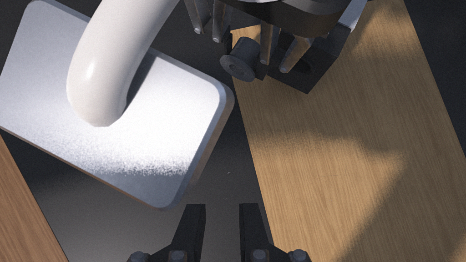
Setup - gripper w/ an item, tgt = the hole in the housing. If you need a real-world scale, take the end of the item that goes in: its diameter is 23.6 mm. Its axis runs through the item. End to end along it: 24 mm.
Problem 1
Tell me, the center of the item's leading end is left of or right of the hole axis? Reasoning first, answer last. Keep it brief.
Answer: Leading end at [251, 46], hole at [295, 65]
Gap along the axis ≈ 0.8 mm
Pushed straight in, it lands at [251, 45]
Its miss has a component of 48.7 px left
Scale that way ≈ 1.22 px/mm
Offset = 48.7 / 1.22 = 39.9 mm
=> left

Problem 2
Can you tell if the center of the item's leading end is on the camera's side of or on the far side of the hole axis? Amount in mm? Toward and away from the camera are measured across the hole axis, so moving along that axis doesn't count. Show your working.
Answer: Leading end at [251, 46], hole at [295, 65]
Gap along the axis ≈ 0.8 mm
Pushed straight in, it lands at [251, 45]
Its miss has a component of 2.7 px away from the camera
Scale that way ≈ 0.58 px/mm
Offset = 2.7 / 0.58 = 4.7 mm
=> 4.7 mm to the far side
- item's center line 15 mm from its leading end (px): [242, 61]
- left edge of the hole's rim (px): [282, 58]
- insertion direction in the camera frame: [0.45, -0.87, 0.18]
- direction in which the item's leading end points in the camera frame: [0.49, -0.84, 0.21]
